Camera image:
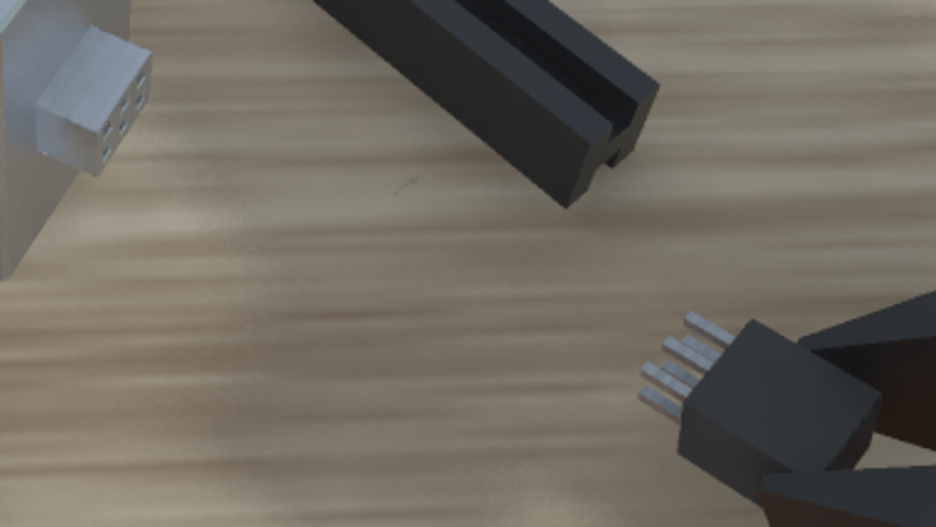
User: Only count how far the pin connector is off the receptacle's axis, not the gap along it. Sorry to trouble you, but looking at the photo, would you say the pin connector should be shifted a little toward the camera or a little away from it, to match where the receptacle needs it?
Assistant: toward
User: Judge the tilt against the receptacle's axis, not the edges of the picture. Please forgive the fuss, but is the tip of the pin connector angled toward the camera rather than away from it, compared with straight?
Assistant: No
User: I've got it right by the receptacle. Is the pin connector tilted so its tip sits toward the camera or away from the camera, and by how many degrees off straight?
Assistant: Tip away from the camera, 19.6°
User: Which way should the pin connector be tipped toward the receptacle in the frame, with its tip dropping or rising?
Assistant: dropping
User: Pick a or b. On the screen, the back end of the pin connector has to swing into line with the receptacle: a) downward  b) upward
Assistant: b
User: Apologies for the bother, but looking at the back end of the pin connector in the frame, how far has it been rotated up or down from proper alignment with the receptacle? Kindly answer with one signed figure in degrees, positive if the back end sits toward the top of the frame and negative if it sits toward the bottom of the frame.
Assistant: -8.0°
